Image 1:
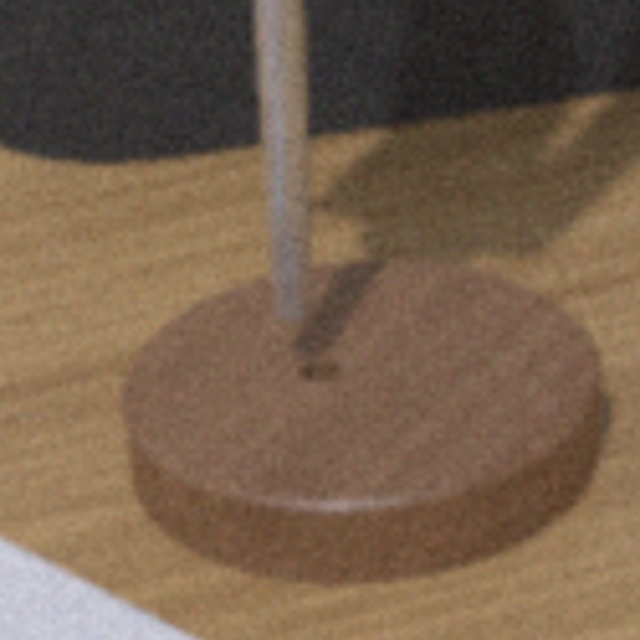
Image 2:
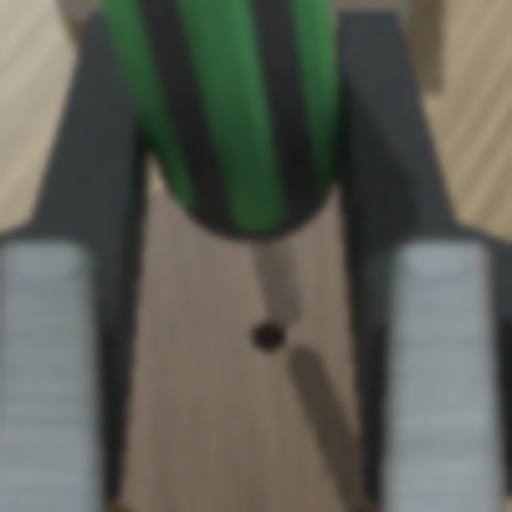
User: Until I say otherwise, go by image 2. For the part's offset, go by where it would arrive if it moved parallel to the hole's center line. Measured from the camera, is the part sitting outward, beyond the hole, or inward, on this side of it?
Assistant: Outward
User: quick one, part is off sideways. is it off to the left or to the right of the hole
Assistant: to the right
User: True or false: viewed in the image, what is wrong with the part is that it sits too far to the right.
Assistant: True
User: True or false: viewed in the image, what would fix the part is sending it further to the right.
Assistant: False
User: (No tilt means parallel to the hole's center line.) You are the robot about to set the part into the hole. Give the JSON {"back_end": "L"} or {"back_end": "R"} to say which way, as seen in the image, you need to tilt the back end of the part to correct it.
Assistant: {"back_end": "R"}
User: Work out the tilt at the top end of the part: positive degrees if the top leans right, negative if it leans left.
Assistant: -2.6°
